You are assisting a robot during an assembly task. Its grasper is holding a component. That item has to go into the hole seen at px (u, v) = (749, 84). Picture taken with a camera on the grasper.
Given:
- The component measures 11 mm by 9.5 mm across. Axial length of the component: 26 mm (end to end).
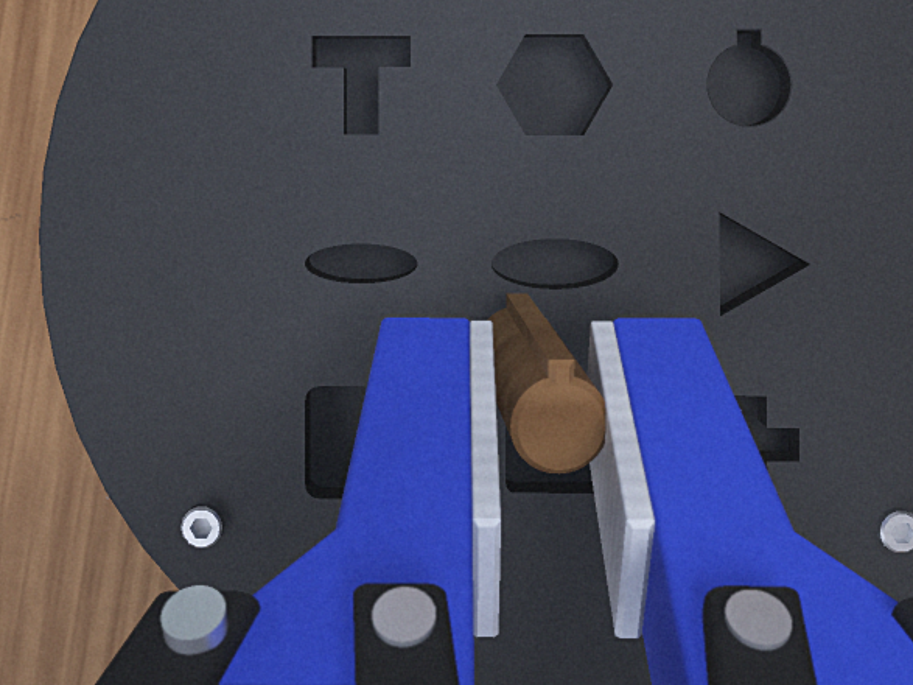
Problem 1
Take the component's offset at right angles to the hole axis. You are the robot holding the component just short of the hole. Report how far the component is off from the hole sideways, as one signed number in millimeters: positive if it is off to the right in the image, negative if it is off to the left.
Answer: -27.7 mm
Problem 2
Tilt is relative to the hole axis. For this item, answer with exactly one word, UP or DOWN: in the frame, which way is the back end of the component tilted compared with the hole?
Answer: DOWN
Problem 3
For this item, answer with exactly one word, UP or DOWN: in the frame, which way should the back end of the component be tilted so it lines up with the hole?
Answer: UP
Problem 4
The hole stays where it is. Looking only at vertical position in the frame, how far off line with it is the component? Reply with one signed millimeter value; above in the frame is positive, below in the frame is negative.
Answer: -30.6 mm
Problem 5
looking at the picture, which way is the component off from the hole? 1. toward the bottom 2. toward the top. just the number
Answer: 1
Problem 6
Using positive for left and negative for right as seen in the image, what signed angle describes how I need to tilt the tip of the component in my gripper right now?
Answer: -7°
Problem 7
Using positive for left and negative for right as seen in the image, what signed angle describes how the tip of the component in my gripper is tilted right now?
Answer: 7°
